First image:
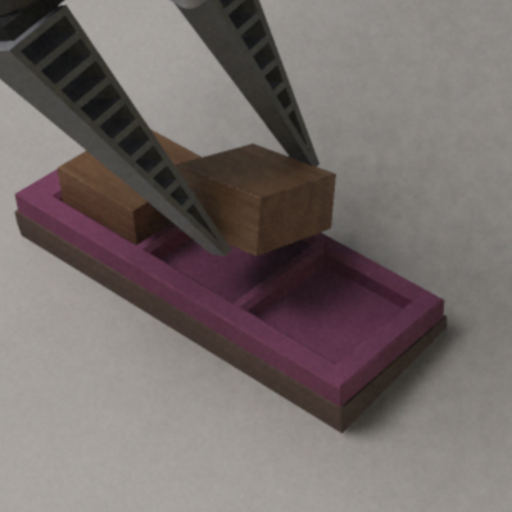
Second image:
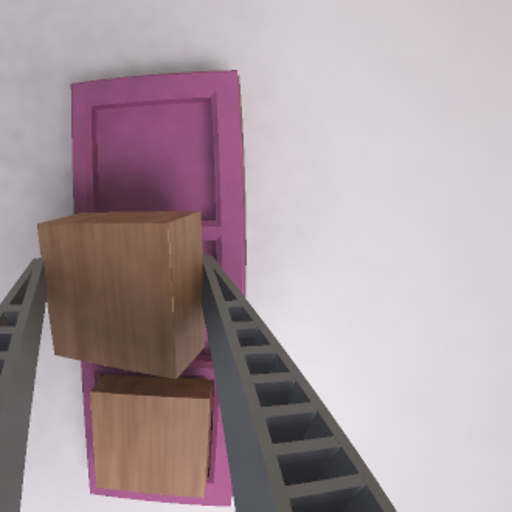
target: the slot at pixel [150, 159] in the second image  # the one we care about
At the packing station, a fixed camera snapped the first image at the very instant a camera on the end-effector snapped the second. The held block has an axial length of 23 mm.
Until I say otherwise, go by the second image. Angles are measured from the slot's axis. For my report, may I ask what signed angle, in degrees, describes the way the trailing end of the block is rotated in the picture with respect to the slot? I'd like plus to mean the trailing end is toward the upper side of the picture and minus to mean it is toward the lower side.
-8°

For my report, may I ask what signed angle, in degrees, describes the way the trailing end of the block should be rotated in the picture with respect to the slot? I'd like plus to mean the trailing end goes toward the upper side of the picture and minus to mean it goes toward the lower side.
+8°

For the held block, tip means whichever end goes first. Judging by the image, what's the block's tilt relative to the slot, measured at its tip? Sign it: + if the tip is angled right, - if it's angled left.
17°

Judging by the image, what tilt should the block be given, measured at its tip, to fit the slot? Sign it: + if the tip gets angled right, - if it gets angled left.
-17°

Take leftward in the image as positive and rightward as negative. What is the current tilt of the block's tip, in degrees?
-17°

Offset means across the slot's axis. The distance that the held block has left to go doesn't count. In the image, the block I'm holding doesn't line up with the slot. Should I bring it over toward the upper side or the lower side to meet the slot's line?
upper

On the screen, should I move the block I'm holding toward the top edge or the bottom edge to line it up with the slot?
top

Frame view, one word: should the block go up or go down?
up
